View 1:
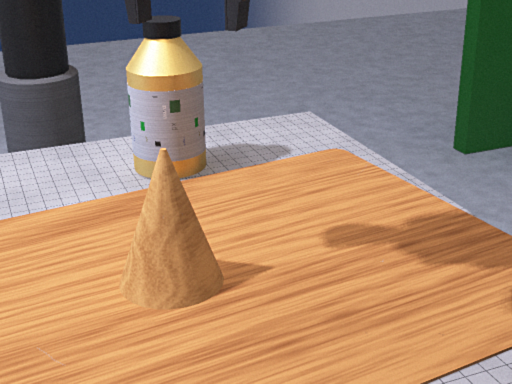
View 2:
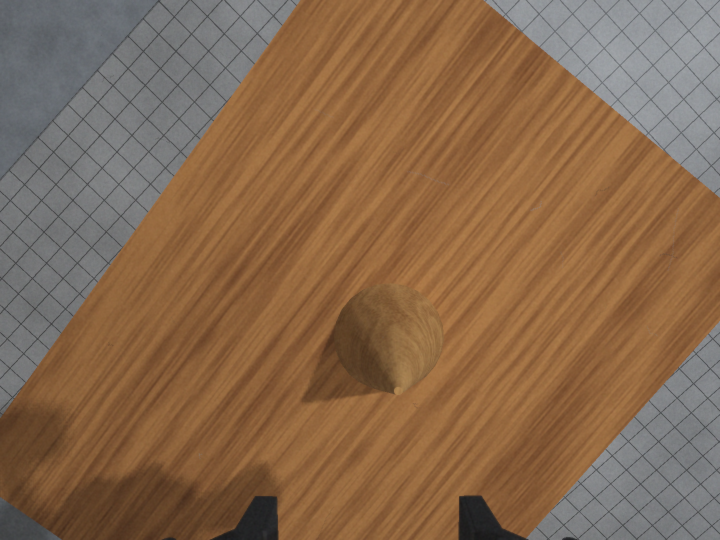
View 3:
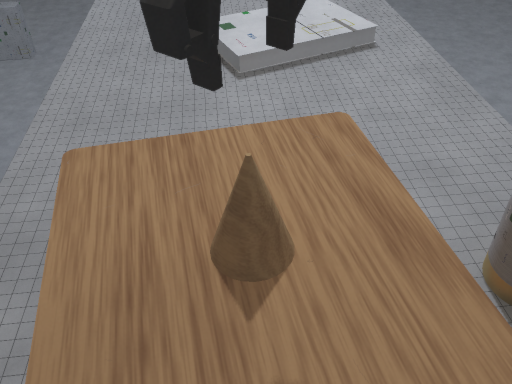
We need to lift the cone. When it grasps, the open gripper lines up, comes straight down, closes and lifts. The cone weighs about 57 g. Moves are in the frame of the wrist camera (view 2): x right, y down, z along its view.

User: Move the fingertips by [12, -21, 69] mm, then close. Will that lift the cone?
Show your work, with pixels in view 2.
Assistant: Open fingertips: [333, 387] and [455, 386]
Their height above the table: 82 mm
Way in: clear.
The fingers overlap it by 3 mm from their tips.
Width at the pads: 5 mm
Once gripped, the pads press on it about 20° from head-on.
Weight: about 57 g
Center of mass: [390, 348], 0 mm horizontally from the middle of where it's gripped
The pads can hold that.
Answer: Yes.

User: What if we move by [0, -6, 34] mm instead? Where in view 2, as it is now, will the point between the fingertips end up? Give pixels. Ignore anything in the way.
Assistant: [366, 455]

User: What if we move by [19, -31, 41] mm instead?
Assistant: [419, 377]

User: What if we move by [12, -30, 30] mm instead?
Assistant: [403, 386]

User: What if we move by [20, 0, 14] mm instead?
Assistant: [433, 496]

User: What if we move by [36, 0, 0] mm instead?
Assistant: [494, 519]

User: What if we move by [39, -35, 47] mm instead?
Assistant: [471, 363]
